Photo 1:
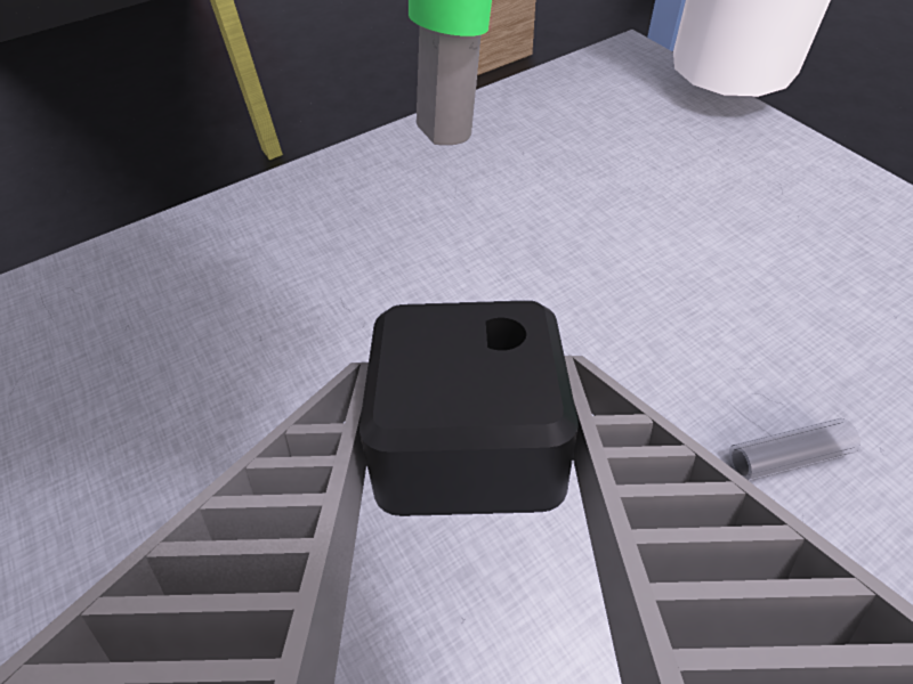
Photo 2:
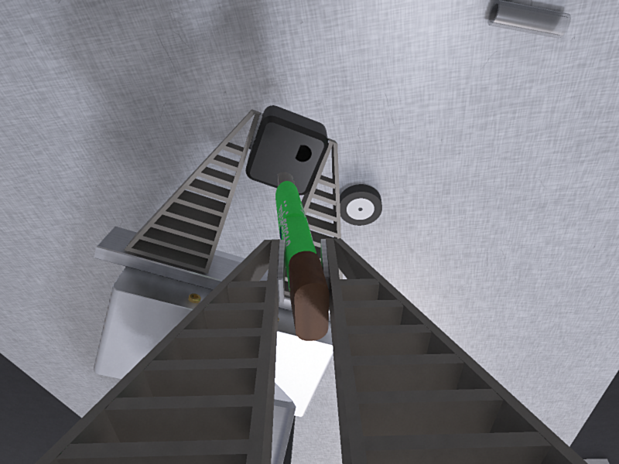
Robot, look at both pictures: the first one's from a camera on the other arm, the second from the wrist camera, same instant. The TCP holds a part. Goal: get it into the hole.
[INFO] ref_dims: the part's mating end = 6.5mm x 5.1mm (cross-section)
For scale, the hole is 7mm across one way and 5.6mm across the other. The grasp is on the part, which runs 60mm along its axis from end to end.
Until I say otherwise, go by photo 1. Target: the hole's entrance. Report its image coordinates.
(501, 333)
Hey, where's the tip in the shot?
(440, 133)
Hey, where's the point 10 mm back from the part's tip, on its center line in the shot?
(447, 30)
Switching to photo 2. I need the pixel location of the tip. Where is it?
(283, 180)
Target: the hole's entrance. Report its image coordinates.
(302, 153)
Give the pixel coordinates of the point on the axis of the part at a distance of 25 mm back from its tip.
(292, 221)
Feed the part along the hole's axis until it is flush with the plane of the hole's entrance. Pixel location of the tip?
(285, 148)
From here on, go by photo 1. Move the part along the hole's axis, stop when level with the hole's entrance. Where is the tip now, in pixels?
(451, 337)
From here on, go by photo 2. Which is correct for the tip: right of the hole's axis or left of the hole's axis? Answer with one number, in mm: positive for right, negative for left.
-6.6
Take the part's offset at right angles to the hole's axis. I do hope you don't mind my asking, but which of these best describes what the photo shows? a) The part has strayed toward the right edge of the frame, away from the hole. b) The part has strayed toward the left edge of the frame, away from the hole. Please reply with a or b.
b
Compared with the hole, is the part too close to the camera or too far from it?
Too close
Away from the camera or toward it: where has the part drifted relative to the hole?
Toward it
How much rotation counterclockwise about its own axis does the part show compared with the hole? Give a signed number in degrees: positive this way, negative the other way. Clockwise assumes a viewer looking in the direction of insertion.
22
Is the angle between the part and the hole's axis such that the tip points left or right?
Left
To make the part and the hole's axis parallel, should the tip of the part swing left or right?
Right
